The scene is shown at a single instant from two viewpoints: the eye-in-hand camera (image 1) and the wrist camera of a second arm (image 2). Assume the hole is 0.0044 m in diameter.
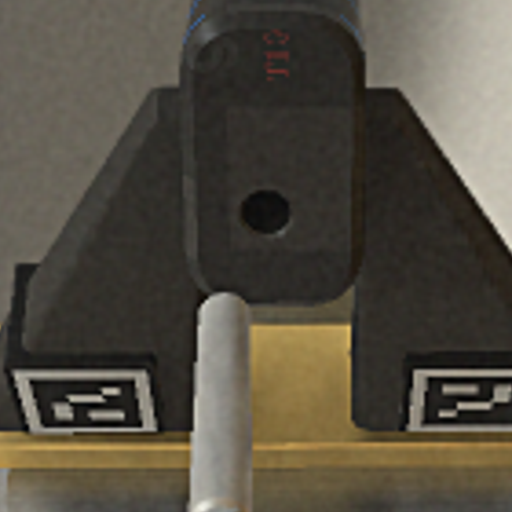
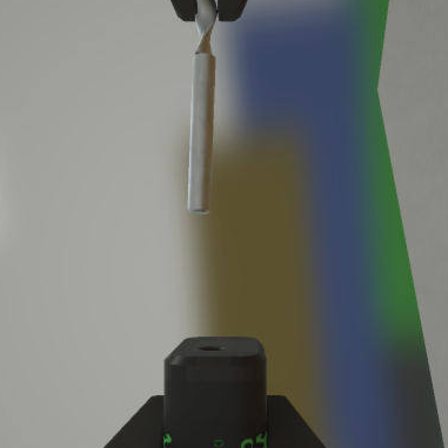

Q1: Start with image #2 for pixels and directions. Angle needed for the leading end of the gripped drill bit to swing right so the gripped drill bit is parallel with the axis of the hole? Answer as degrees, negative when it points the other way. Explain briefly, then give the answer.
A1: Leading end at (198, 212)
30 mm back along its center line: (204, 43)
If it were straight, that would be at (199, 43)
The difference has a component of 5.9 px right
At about 5.69 px/mm, that's 5.9 / 5.69 = 1.0 mm
Its rear end leans asin(1.0 / 30) = 2° that way, so its leading end points left
Final answer: 2
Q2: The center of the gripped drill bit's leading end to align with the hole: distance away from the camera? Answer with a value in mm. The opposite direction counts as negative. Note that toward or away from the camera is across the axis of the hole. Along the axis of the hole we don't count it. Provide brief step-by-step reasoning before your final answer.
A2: Image #2: leading end at (198, 212), hole at (213, 348)
Image #1: leading end at (225, 313), hole at (266, 214)
Let g be the gap along the axis, d the offset away from image #2's camera, and s the offset to the right in image #2
s ≈ -2.4 mm
In image #2 it looks 23.7 mm out along the axis: 0.99 g + 0.14 d = 23.7
In image #1 it looks 7.9 mm out along the axis: 0.43 g - 0.89 d - 0.12 s = 7.9
Solving: g = 23.5 mm, d = 2.8 mm
Final answer: -2.8
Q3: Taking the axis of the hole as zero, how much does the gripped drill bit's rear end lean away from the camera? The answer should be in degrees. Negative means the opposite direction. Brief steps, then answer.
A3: If it were straight, the gripped drill bit would be seen about 97° from end-on
It's seen about 96° from end-on
Its rear end leans 97 - 96 = 1° closer to the camera, so its leading end points farther from the camera
Final answer: -1
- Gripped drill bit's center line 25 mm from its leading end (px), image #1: (220, 501)
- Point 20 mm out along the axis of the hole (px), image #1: (260, 321)
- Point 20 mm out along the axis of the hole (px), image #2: (213, 231)
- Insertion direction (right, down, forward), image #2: [0.00, 1.00, -0.01]
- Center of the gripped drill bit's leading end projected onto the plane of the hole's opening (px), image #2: (198, 346)
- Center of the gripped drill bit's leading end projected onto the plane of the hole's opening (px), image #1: (237, 187)
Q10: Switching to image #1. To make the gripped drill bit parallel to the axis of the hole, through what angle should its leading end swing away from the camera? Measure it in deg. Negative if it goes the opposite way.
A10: 0
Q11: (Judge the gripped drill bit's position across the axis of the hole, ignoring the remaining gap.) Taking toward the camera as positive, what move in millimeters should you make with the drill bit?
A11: -2.5 mm
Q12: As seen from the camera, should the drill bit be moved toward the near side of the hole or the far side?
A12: far
